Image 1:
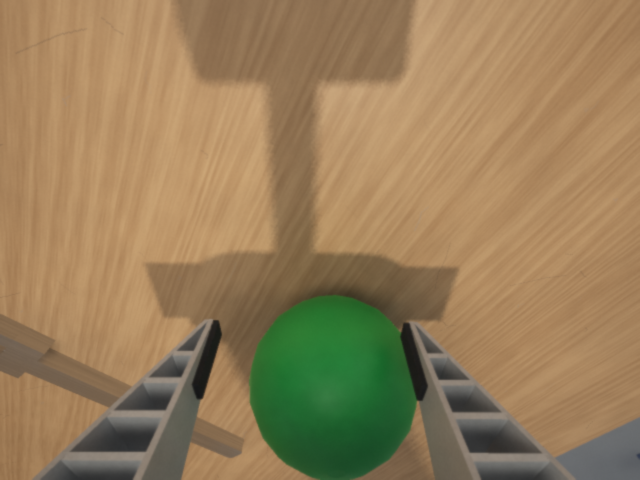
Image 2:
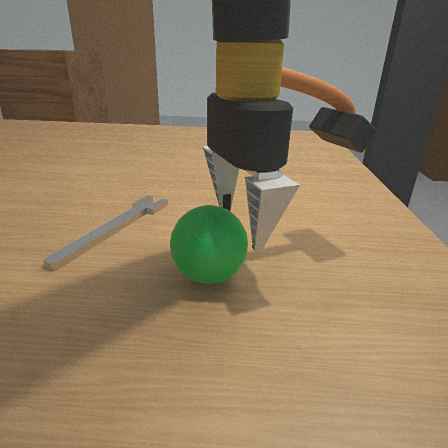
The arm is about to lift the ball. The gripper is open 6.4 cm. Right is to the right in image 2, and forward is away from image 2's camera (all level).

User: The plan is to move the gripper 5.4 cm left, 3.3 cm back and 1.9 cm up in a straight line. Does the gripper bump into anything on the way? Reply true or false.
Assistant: true
